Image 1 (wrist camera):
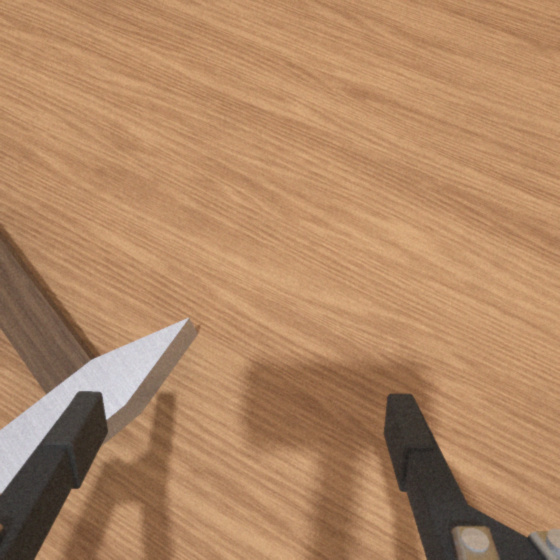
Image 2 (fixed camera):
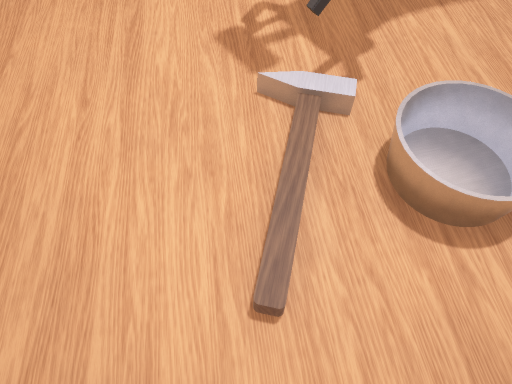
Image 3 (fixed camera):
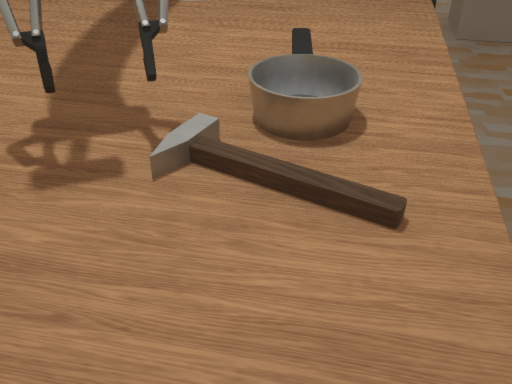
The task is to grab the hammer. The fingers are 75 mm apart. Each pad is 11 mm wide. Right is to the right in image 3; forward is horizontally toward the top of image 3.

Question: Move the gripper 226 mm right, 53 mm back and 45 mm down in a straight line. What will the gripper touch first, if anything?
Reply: Nothing
